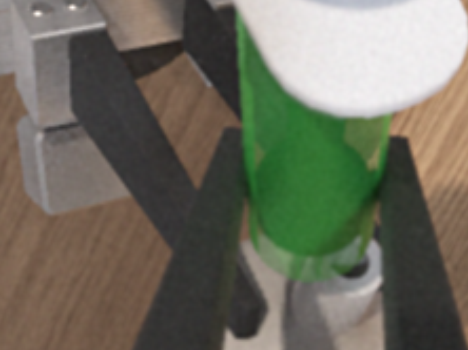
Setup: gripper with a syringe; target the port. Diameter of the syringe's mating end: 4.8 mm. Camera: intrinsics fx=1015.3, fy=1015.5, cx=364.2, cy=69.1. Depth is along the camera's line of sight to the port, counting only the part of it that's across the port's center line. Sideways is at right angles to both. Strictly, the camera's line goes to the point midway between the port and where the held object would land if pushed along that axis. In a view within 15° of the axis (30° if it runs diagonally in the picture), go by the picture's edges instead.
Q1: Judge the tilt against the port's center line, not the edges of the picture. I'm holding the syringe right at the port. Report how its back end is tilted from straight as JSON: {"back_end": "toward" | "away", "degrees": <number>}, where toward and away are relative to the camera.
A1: {"back_end": "toward", "degrees": 8.9}
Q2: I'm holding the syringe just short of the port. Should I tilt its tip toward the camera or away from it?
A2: Toward the camera.
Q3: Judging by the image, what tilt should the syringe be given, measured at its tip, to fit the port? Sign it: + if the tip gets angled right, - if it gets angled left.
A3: -9.0°
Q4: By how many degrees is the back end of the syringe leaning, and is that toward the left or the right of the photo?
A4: 9.0°, toward the left.
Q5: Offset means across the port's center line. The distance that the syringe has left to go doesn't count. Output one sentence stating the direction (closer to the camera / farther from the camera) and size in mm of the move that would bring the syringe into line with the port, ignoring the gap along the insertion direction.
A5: Move it 6.5 mm farther from the camera.
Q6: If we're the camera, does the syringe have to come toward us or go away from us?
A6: away from us
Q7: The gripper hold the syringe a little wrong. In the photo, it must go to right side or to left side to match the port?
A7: Right side
